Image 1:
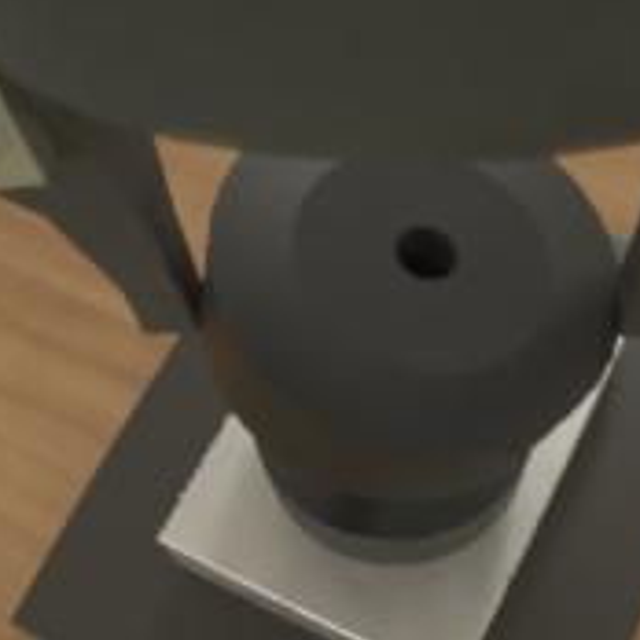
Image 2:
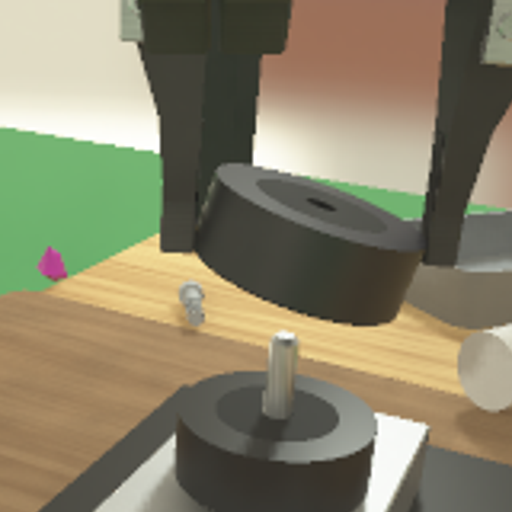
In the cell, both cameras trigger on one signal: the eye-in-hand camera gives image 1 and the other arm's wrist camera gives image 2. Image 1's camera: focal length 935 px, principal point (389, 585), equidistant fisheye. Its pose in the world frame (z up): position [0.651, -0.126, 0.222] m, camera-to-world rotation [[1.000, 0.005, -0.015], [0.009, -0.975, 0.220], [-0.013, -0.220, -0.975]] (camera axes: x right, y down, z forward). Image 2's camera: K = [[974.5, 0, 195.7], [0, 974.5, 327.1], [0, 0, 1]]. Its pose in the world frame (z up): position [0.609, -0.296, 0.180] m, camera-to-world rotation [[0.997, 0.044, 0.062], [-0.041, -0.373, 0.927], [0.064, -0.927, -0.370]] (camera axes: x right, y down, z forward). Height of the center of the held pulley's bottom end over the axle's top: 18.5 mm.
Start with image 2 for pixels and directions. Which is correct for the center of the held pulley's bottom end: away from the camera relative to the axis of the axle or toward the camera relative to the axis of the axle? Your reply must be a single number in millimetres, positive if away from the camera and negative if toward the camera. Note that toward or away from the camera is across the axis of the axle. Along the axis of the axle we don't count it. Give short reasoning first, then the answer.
Image 2: leading end at (294, 277), axle at (285, 335)
Image 1: leading end at (390, 323), axle at (393, 344)
Let g be the gap along the axis, d the offset away from image 2's camera, and s the offset to the right in image 2
s ≈ 0.7 mm
In image 2 it looks 15.0 mm out along the axis: 0.93 g + 0.37 d = 15.0
In image 1 it looks 3.3 mm out along the axis: 0.46 g + 0.87 d - 0.17 s = 3.3
Solving: g = 18.4 mm, d = -5.8 mm
=> -5.8
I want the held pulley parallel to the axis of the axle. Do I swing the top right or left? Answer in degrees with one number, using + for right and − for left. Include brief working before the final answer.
Leading end at (294, 277)
20 mm back along its center line: (321, 205)
If it were straight, that would be at (302, 202)
The difference has a component of 19.4 px right
At about 4.02 px/mm, that's 19.4 / 4.02 = 4.8 mm
Its top leans asin(4.8 / 20) = 14° that way, so its leading end points left
=> -14
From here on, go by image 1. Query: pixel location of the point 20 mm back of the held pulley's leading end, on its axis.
(426, 253)
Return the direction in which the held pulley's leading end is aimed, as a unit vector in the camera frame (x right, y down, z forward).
[-0.23, 0.20, 0.95]
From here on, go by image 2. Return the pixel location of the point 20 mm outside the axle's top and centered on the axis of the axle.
(292, 264)
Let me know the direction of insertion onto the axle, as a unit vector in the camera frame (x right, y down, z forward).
[-0.06, 0.93, 0.37]
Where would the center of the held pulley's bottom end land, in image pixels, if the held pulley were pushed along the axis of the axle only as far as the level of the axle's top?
(287, 343)
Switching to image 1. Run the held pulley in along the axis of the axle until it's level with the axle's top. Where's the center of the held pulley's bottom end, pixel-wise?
(391, 376)
